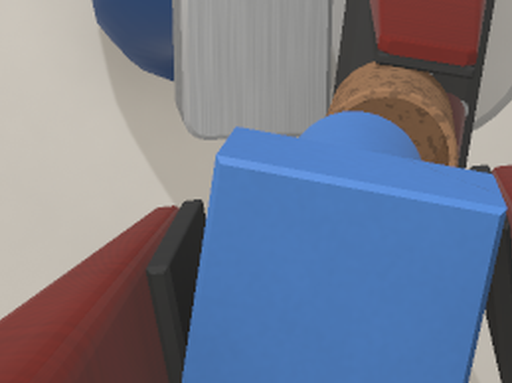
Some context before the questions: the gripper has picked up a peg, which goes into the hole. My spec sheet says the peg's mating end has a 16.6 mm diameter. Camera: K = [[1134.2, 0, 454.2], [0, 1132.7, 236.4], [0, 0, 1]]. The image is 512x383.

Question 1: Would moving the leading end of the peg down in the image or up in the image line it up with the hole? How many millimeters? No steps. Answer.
Down, 4.2 mm

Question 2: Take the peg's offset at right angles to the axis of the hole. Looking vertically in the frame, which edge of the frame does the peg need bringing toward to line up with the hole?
The bottom edge

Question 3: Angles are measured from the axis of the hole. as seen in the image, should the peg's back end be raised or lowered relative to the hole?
it should be lowered.

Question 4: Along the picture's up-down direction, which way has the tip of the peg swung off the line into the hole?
Downward

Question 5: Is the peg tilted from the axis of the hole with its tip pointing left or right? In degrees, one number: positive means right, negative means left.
-1

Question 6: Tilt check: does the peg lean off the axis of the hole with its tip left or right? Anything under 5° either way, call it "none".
none

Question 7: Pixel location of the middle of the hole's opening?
(387, 158)

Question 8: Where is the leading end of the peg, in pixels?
(354, 180)

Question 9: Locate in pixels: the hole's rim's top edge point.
(386, 97)

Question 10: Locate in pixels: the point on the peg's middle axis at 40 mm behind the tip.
(342, 286)

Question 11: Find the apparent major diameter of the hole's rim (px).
125 px

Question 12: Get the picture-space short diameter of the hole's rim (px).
120 px

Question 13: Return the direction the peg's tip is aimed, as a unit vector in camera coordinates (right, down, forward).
[-0.06, -0.27, 0.96]

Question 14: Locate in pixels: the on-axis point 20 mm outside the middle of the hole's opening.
(383, 196)

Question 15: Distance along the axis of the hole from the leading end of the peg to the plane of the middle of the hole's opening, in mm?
Hard to tell when looking along the axis: roughly 21 to 38 mm. A side view would settle it.

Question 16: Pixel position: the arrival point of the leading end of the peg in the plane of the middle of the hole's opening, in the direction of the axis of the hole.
(364, 130)
